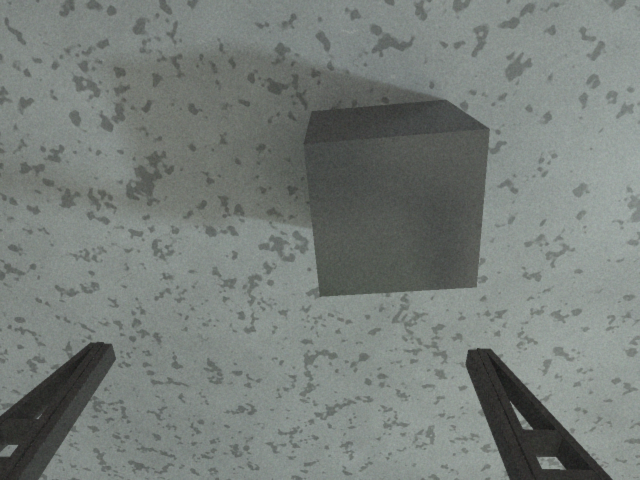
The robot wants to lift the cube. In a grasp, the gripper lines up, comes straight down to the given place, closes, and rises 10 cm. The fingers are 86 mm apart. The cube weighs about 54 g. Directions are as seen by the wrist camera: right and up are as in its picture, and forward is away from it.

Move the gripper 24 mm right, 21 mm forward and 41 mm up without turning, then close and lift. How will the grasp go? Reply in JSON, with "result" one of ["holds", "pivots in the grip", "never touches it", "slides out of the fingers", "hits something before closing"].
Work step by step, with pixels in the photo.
Open fingertips: (229, 193) and (525, 195)
Their height above the table: 12 mm
Way in: clear.
The fingers overlap it by 27 mm from their tips.
Width at the pads: 39 mm
Once gripped, the pads press on it head-on.
Weight: about 54 g
Center of mass: (387, 191), 4 mm horizontally from the middle of where it's gripped
The pads can hold that.
Answer: {"result": "holds"}

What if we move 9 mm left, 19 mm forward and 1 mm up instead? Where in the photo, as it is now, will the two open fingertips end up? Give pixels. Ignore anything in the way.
(112, 329) and (410, 334)

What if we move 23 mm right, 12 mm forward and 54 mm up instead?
(219, 144) and (536, 145)
